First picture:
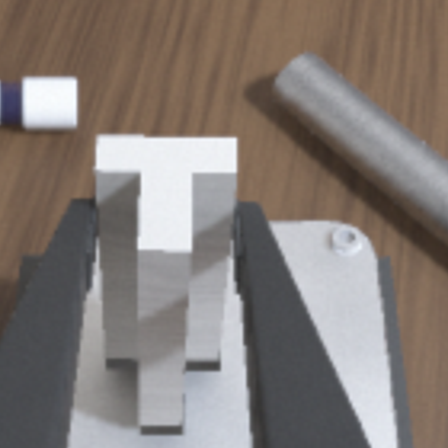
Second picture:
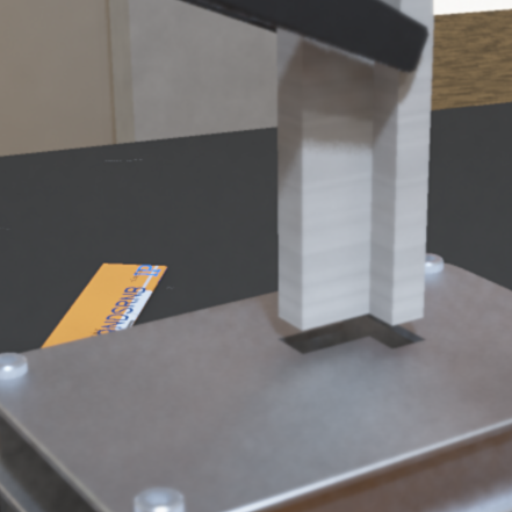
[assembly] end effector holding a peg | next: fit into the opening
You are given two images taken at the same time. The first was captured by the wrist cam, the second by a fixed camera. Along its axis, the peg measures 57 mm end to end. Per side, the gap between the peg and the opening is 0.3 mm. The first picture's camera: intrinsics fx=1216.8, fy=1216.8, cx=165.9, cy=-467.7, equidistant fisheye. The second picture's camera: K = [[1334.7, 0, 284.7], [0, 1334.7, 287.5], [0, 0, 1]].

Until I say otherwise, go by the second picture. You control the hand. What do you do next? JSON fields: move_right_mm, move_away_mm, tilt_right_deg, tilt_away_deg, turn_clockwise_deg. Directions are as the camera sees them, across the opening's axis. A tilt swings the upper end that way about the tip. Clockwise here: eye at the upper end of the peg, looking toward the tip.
{"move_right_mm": 0.2, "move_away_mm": -0.1, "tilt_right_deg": 0, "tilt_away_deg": 0, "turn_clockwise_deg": 0}
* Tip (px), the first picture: (161, 376)
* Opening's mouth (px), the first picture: (162, 385)
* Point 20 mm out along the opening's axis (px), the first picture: (164, 333)
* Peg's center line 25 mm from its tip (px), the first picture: (163, 307)
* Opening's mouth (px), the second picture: (340, 333)
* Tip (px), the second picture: (339, 310)
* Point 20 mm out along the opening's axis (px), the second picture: (342, 215)
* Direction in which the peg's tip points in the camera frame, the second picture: [0.00, 0.93, 0.36]
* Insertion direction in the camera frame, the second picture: [0.00, 0.93, 0.36]
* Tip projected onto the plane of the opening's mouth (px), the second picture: (339, 332)
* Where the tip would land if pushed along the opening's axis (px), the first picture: (161, 385)
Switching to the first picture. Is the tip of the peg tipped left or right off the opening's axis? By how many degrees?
0°
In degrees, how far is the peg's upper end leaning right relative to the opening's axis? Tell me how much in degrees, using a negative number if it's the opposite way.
0
